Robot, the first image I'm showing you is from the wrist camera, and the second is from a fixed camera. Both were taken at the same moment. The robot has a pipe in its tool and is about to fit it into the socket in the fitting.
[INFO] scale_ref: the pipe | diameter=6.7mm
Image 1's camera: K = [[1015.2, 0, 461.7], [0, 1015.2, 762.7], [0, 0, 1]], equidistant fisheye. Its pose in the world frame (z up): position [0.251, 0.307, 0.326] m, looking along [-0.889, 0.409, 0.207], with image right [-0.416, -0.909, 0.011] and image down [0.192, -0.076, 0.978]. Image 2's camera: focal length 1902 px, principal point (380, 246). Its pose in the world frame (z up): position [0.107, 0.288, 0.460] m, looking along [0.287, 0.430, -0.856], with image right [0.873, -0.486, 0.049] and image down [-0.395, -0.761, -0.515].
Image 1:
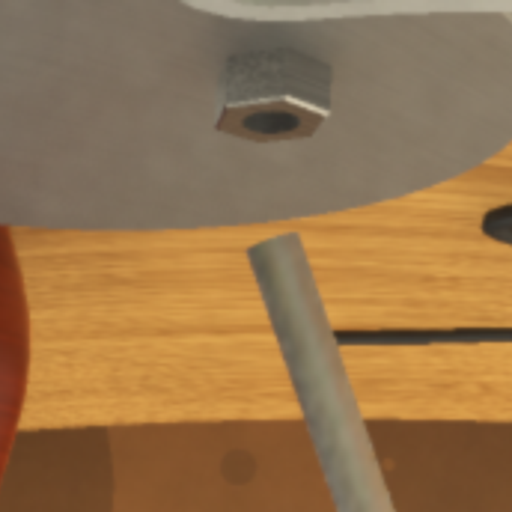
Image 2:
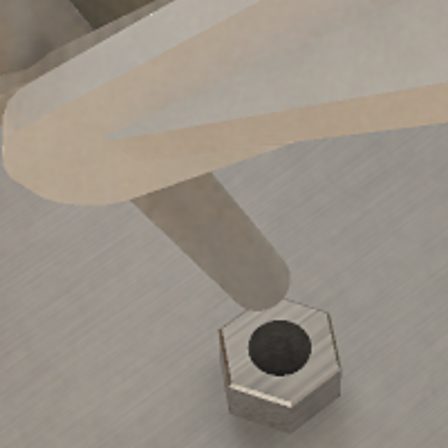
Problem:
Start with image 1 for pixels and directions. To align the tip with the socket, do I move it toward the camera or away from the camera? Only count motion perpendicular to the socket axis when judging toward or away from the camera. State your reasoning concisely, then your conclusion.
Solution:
Image 1: tip at (271, 241), socket at (271, 122)
Image 2: tip at (258, 279), socket at (279, 347)
Let g be the gap along the axis, d the offset away from image 1's camera, and s the offset to the right in image 1
s ≈ 0.4 mm
In image 1 it looks 14.9 mm out along the axis: 0.91 g + 0.41 d = 14.9
In image 2 it looks -2.2 mm across the axis (right is positive): -0.99 d - 0.13 s = -2.2
Solving: g = 15.4 mm, d = 2.2 mm
Answer: Toward
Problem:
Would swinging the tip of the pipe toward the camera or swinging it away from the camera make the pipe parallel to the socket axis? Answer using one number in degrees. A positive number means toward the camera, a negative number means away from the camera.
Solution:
-9
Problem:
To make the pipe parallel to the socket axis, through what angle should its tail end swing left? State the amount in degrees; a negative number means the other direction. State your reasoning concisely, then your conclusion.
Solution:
Tip at (271, 241)
30 mm back along its center line: (350, 468)
If it were straight, that would be at (272, 483)
The difference has a component of 80.3 px right
At about 8.28 px/mm, that's 80.3 / 8.28 = 9.7 mm
Its tail end leans asin(9.7 / 30) = 19° that way, so its tip points left
Answer: 19
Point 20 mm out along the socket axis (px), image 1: (268, 273)
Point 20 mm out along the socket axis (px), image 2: (280, 256)
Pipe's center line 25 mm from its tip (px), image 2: (206, 223)
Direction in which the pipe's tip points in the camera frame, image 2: [0.13, 0.22, 0.97]
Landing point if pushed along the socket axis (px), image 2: (259, 348)
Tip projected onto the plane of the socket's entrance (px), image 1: (274, 129)
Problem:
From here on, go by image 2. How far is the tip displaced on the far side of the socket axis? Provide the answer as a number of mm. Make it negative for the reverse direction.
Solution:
-0.1
